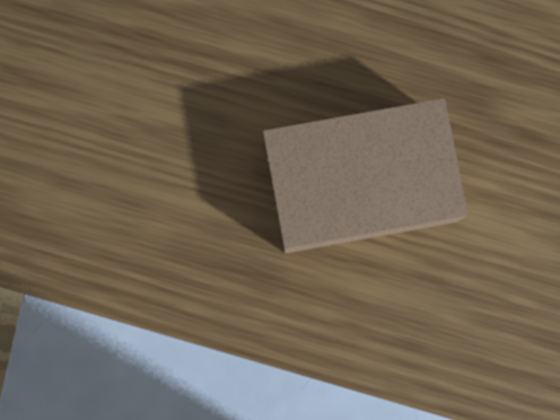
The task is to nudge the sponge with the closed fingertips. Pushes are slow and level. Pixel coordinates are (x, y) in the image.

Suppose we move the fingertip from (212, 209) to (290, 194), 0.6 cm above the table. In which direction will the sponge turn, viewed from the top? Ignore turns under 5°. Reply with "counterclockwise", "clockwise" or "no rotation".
no rotation

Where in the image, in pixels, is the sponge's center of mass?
(362, 178)
